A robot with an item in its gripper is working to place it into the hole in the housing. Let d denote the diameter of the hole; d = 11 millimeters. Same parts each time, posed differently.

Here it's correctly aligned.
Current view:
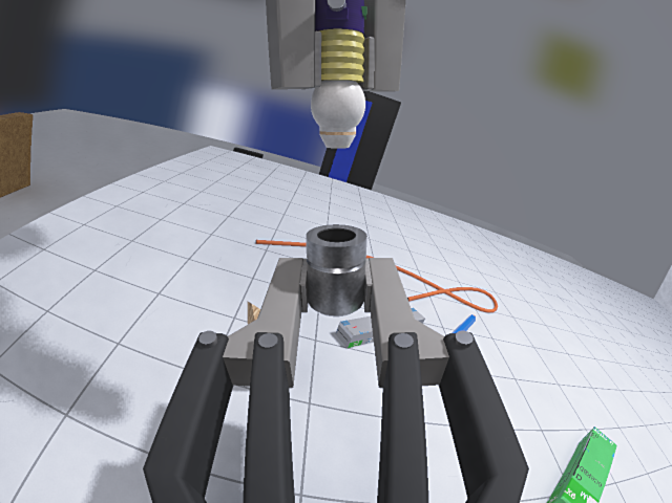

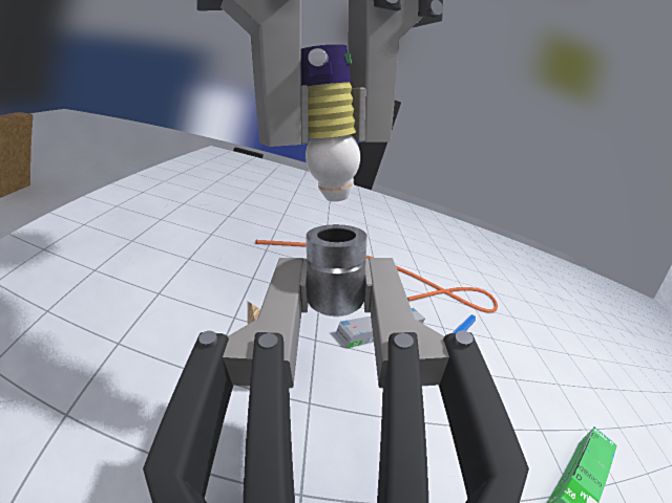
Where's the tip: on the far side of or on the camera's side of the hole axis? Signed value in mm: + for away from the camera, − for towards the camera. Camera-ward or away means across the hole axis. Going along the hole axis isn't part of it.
-1.5
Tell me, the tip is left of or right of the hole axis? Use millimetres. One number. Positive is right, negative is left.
0.1
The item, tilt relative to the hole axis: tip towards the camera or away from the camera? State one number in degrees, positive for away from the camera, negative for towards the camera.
2.9
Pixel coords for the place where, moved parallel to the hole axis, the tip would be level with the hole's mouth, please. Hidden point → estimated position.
(336, 236)

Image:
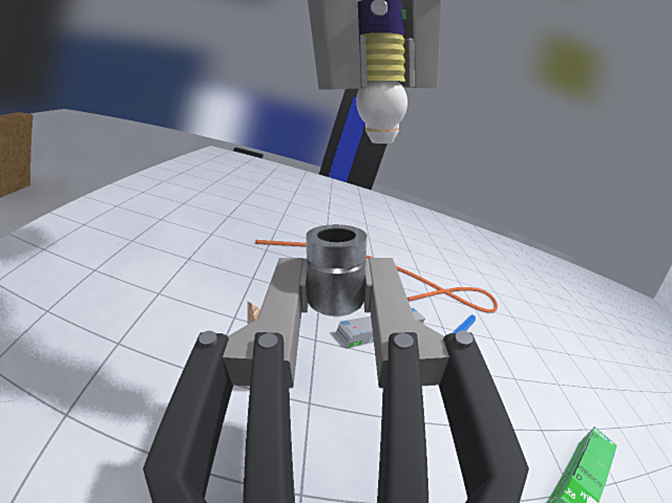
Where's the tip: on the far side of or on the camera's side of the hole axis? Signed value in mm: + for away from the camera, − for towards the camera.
7.9
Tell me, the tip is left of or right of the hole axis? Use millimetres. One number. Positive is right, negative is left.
12.6
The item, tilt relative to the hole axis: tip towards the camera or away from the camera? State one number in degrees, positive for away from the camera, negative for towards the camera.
4.5
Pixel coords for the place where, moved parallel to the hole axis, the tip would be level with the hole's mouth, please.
(378, 227)

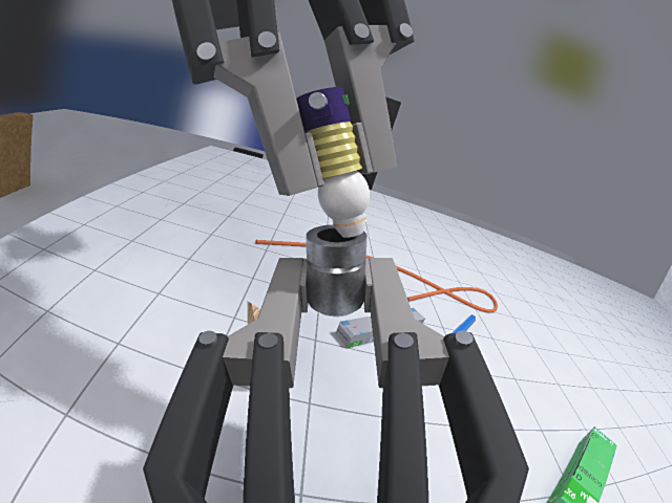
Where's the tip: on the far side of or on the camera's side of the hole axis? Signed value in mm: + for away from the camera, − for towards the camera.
-1.4
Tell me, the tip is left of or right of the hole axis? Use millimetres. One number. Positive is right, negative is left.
4.7
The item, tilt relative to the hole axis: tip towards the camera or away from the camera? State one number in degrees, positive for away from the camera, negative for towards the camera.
-6.5
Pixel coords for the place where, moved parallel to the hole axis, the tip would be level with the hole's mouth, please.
(352, 236)
